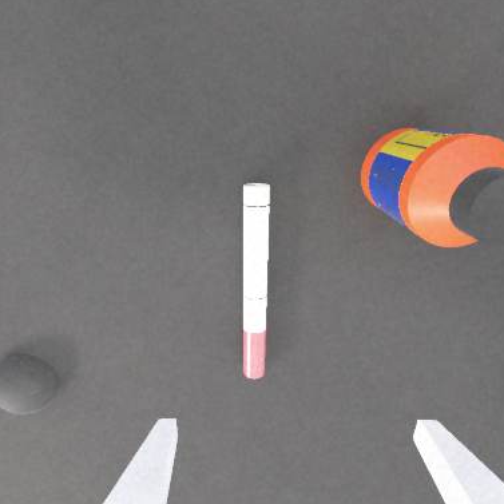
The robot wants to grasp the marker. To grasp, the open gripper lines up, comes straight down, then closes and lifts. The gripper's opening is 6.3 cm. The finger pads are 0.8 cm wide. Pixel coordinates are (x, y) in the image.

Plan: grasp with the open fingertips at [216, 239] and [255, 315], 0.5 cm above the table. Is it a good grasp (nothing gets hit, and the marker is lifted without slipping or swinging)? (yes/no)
no
